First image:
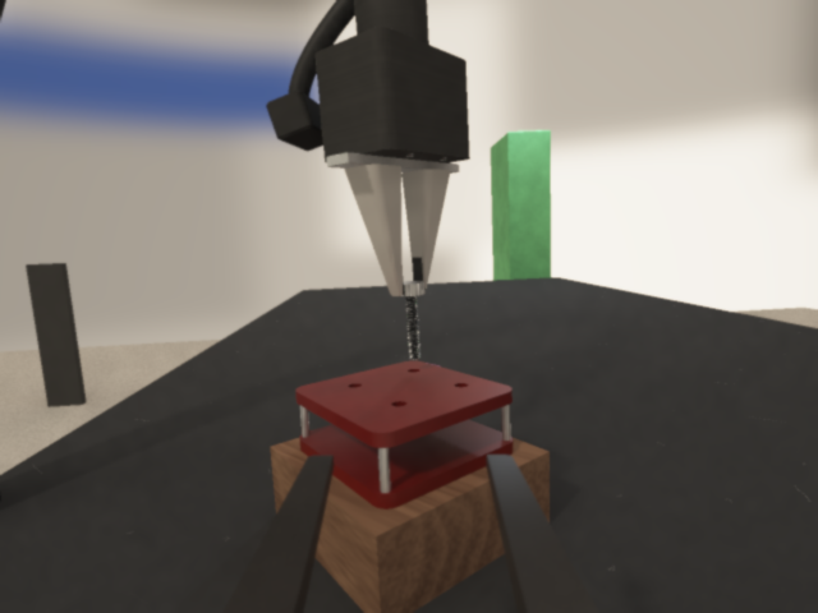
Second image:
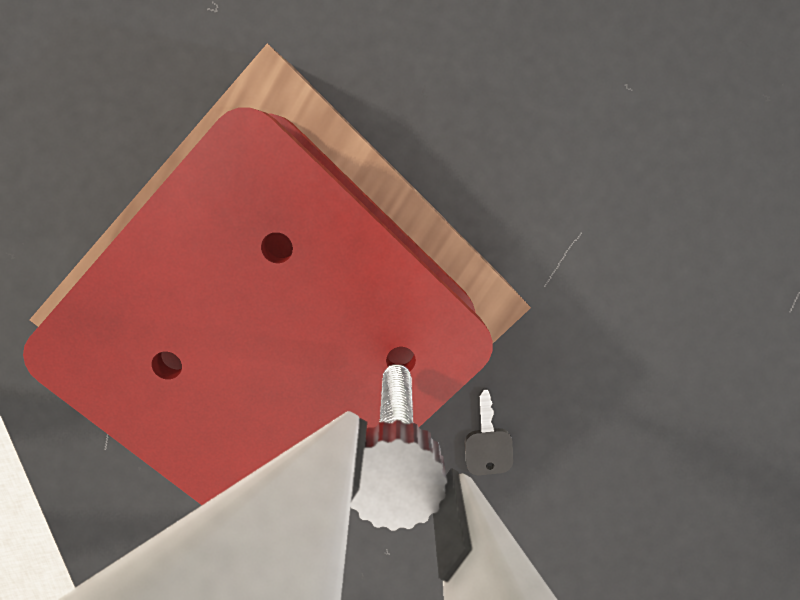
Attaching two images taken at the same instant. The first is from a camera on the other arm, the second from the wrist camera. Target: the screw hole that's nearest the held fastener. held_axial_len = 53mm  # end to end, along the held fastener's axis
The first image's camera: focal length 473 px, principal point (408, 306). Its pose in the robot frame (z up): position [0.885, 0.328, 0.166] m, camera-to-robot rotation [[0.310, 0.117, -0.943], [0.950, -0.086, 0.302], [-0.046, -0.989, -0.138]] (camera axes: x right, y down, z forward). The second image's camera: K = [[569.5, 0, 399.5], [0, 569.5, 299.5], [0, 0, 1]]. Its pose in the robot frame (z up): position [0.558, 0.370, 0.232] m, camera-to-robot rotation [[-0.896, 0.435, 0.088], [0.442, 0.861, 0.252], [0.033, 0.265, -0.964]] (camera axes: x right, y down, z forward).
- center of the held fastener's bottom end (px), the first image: (414, 358)
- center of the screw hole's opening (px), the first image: (413, 370)
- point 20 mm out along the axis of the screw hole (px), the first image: (412, 342)
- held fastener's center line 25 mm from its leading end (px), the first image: (412, 322)
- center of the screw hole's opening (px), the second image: (400, 360)
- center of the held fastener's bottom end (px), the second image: (397, 377)
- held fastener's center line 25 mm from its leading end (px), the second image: (396, 418)
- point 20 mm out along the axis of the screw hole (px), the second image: (403, 389)
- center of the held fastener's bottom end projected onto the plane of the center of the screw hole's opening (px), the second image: (396, 364)
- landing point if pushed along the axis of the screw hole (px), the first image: (415, 371)
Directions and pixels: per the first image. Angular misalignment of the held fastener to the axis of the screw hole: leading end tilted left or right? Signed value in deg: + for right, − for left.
1
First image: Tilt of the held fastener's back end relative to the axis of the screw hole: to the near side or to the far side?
near side
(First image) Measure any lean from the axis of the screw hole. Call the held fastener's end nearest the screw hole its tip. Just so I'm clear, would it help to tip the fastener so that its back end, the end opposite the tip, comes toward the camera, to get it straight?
No
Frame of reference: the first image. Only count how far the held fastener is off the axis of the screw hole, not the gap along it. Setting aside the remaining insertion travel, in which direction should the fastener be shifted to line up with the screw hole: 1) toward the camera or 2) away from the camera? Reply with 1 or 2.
2
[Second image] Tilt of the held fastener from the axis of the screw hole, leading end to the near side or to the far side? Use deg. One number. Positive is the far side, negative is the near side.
1
